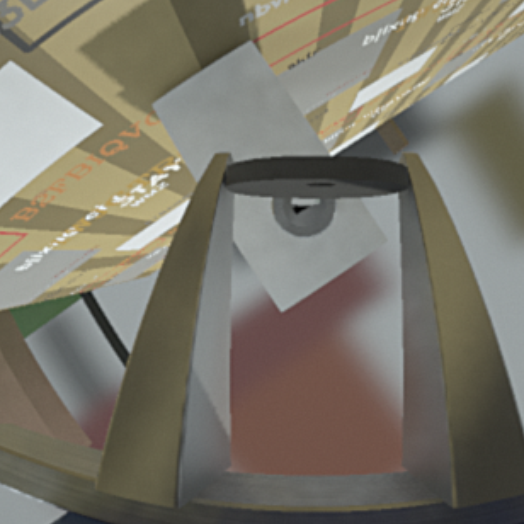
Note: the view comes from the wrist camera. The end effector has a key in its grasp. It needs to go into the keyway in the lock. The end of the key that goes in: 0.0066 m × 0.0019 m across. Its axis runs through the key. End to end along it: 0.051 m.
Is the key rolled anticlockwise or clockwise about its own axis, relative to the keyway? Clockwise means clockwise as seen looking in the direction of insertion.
Clockwise
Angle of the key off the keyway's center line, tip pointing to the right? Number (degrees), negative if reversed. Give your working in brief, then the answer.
Tip at (304, 201)
50 mm back along its center line: (324, 168)
If it were straight, that would be at (306, 172)
The difference has a component of 18.6 px to the right
At about 8.18 px/mm, that's 18.6 / 8.18 = 2.3 mm
Its rear end leans asin(2.3 / 50) = 3° that way, so its tip points to the left
Answer: -3
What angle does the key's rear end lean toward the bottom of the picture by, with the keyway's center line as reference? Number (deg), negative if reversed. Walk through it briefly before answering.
Tip at (304, 201)
50 mm back along its center line: (324, 168)
If it were straight, that would be at (306, 172)
The difference has a component of 4.2 px toward the top of the picture
At about 8.09 px/mm, that's 4.2 / 8.09 = 0.5 mm
Its rear end leans asin(0.5 / 50) = 1° that way, so its tip points toward the bottom of the picture
Answer: -1
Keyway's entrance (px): (304, 205)
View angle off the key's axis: 5 degrees
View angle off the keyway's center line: 3 degrees
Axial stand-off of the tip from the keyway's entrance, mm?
Hard to tell when looking along the axis: roughly 16 to 29 mm. A side view would help.
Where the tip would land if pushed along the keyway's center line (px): (304, 205)
